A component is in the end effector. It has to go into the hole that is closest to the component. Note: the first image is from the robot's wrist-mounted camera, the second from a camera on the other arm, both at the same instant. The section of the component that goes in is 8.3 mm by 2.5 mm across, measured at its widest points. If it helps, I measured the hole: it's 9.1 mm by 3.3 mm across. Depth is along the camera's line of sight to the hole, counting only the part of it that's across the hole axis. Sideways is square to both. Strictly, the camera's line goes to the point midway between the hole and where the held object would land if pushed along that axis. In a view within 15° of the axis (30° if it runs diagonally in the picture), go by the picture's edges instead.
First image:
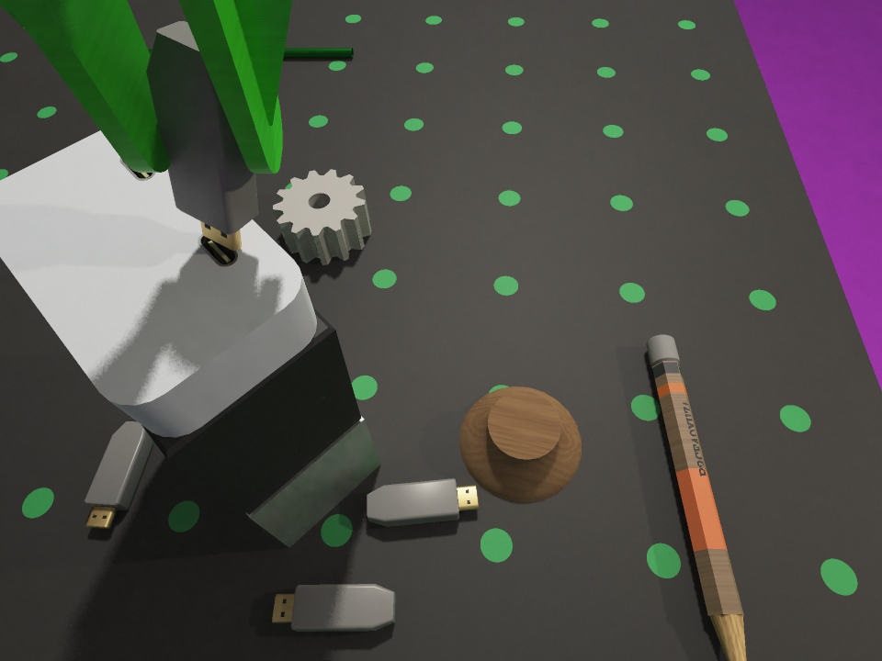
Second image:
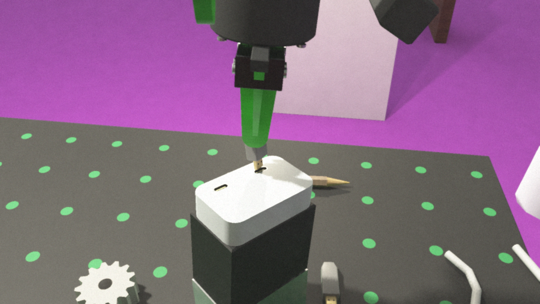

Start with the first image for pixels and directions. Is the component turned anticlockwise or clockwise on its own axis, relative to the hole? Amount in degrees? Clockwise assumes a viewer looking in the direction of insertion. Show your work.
Across its tip, its midline runs from (204, 231) to (240, 249)
Matched to the hole, that would run from (210, 228) to (234, 252)
So it's rolled about 19° anticlockwise
Answer: anticlockwise, 19°
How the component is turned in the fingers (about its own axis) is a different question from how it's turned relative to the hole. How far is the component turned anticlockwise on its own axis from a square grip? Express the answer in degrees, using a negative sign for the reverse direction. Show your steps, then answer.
Across its tip, its midline runs from (204, 231) to (240, 249)
Square in the fingers, that would run from (199, 237) to (244, 242)
So it's rolled about 28° clockwise
Answer: -28
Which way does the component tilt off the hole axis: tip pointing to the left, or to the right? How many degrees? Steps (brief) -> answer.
Tip at (222, 240)
30 mm back along its center line: (200, 90)
If it were straight, that would be at (154, 108)
The difference has a component of 50.0 px to the right
At about 7.11 px/mm, that's 50.0 / 7.11 = 7.0 mm
Its back end leans asin(7.0 / 30) = 13° that way, so its tip points to the left
Answer: left, 13°
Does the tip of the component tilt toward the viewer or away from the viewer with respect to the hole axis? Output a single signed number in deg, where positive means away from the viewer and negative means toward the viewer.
-3
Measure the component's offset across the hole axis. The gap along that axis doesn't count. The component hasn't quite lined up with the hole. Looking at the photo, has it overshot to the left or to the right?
It has overshot to the right.
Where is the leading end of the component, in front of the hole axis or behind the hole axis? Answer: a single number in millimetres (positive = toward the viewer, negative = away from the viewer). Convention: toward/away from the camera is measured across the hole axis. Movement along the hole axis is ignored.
-0.5
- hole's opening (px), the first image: (217, 248)
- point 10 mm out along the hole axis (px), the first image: (199, 213)
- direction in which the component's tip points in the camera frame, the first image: [-0.20, 0.62, 0.76]
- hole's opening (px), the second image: (260, 169)
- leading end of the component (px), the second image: (258, 167)
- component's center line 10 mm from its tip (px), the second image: (256, 152)
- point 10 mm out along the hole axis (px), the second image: (261, 156)
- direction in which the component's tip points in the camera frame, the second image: [0.11, 0.92, 0.38]
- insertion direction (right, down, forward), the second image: [-0.06, 0.84, 0.54]
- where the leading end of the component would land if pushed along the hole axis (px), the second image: (258, 168)
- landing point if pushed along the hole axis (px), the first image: (224, 243)
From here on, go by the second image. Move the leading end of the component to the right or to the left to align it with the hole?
right
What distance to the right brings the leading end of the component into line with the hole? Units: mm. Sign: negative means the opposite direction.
1.1
